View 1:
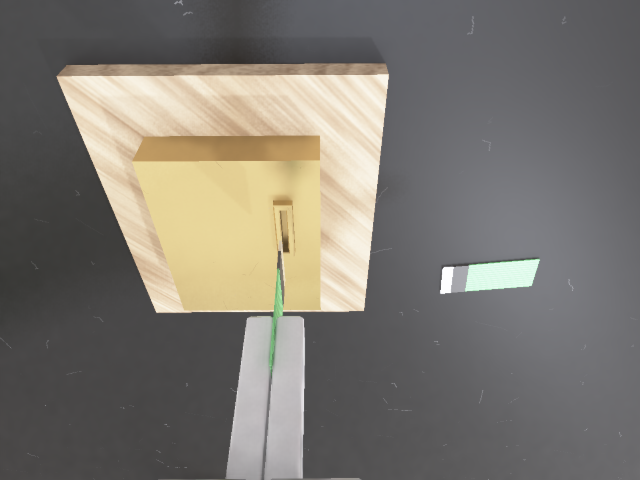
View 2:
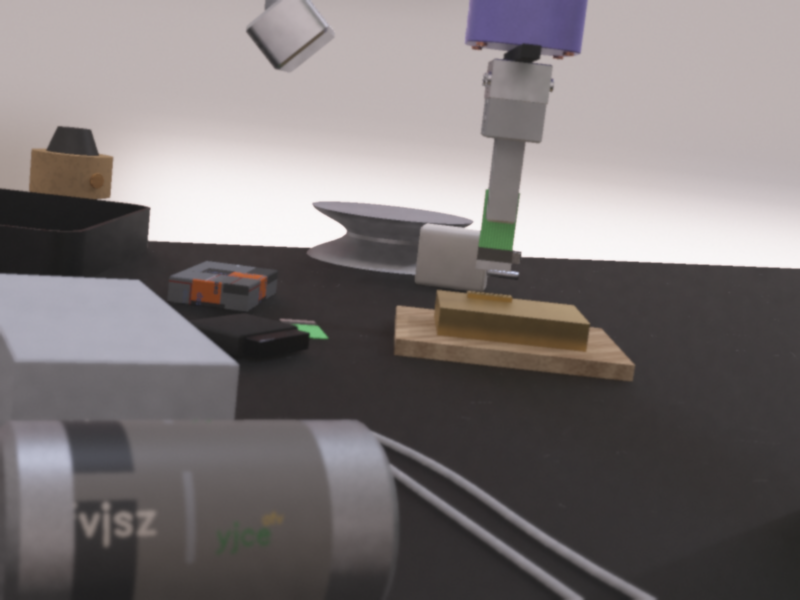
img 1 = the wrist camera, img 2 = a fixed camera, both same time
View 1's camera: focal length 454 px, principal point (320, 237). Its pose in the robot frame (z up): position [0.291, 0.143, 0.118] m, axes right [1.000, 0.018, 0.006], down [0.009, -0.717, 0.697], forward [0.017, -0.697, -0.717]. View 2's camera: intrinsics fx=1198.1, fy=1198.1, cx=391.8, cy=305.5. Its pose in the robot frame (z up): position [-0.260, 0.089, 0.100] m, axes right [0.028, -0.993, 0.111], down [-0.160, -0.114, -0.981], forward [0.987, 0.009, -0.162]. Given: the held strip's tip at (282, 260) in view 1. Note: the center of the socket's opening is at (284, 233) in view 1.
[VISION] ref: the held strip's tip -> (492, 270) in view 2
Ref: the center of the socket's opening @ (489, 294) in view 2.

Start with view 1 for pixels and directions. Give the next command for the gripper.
It's lined up and straight, so push it straight in.
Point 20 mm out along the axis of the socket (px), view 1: (280, 285)
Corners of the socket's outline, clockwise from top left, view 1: (279, 211), (285, 211), (289, 253), (283, 253)
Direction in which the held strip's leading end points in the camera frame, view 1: [-0.01, -0.70, 0.72]
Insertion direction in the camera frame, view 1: [-0.01, -0.70, 0.72]
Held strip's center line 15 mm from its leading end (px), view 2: (497, 237)
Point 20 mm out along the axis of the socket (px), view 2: (495, 250)
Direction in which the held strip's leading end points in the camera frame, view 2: [-0.11, 0.98, 0.16]
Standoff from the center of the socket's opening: 11 mm
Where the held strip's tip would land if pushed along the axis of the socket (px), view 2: (489, 294)
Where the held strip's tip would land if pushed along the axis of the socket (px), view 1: (284, 233)
